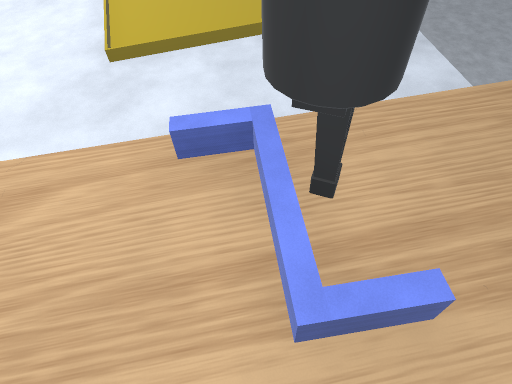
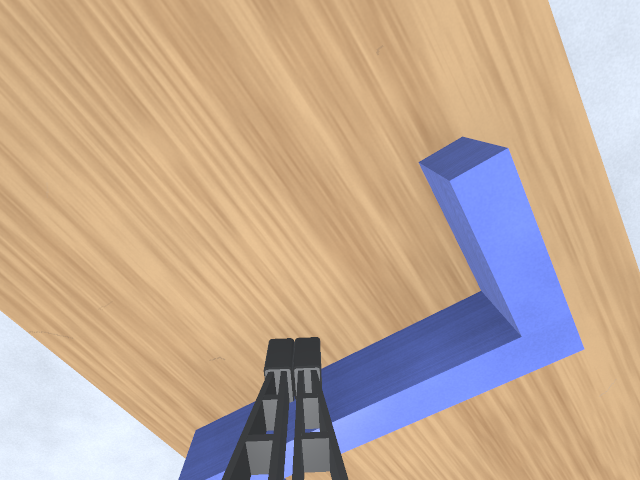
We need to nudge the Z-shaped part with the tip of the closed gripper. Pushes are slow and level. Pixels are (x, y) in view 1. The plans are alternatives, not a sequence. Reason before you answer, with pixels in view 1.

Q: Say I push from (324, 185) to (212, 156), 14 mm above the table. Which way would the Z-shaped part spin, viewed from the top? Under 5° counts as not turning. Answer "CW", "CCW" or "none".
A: Center of mass: (280, 201)
Looking along the push, its line passes 22 mm right of the center of mass.
Pushing on the right turns it counterclockwise.
Answer: CCW

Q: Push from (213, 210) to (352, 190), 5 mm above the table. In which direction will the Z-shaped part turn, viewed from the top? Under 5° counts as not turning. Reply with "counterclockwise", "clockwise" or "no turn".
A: Center of mass: (280, 201)
Looking along the push, its line passes 7 mm left of the center of mass.
Pushing on the left turns it clockwise.
Answer: clockwise

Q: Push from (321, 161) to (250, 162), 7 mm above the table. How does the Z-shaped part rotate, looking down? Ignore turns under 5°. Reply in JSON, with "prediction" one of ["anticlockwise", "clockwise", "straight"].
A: Center of mass: (280, 201)
Looking along the push, its line passes 41 mm right of the center of mass.
Pushing on the right turns it counterclockwise.
Answer: {"prediction": "anticlockwise"}
